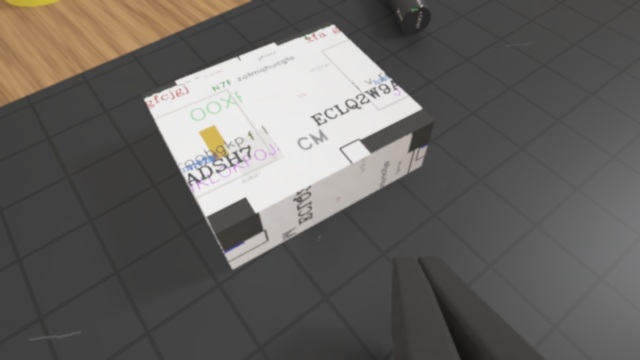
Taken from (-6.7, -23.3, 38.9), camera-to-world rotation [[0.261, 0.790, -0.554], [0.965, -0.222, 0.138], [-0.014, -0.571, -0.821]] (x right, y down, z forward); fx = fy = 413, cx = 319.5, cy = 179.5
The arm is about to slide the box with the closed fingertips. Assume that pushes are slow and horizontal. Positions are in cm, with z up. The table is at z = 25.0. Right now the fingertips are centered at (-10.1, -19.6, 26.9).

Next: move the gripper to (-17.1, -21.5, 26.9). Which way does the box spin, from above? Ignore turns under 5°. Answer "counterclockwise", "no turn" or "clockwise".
no turn
